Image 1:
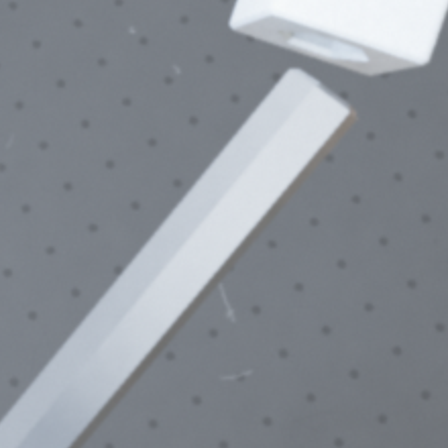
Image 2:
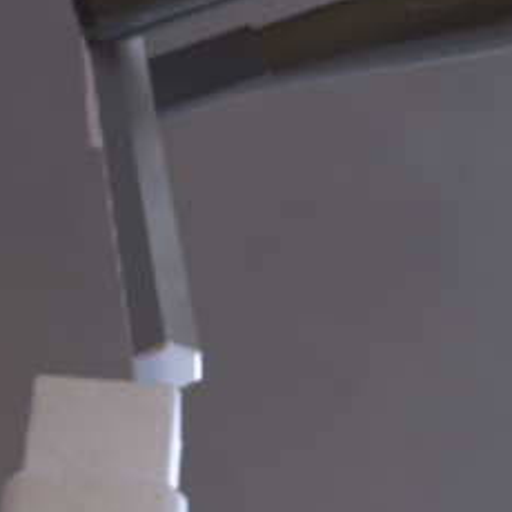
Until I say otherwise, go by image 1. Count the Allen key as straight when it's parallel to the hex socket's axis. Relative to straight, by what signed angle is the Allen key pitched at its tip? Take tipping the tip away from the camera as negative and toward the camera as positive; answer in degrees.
+6°
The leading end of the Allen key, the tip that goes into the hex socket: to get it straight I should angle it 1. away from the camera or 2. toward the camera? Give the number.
1
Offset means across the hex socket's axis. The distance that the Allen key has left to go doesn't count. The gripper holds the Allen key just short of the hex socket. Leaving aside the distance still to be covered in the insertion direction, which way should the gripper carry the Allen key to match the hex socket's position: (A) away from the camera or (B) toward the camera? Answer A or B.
A
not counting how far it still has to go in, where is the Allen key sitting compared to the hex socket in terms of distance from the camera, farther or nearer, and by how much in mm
nearer, 5.2 mm
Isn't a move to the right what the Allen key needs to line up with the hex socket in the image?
No
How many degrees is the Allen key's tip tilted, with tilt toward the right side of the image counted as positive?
20°
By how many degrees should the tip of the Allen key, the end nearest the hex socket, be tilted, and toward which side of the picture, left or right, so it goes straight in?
20° to the left
